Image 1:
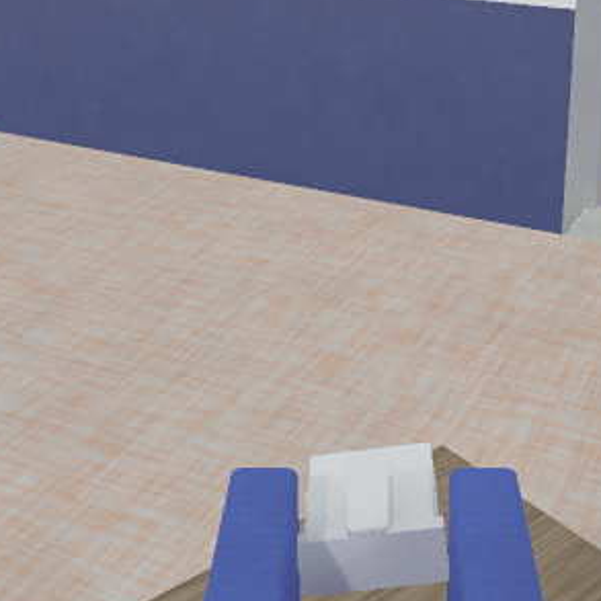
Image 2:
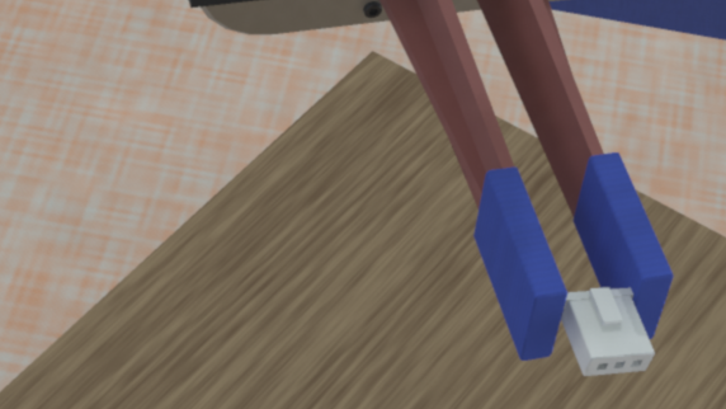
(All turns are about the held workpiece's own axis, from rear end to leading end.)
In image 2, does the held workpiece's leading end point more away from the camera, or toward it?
Toward
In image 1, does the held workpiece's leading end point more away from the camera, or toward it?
Away
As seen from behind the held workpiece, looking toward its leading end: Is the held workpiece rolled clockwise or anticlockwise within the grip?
Anticlockwise
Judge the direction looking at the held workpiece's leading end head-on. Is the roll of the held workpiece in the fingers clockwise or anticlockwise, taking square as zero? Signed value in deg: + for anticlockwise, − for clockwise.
-7.7
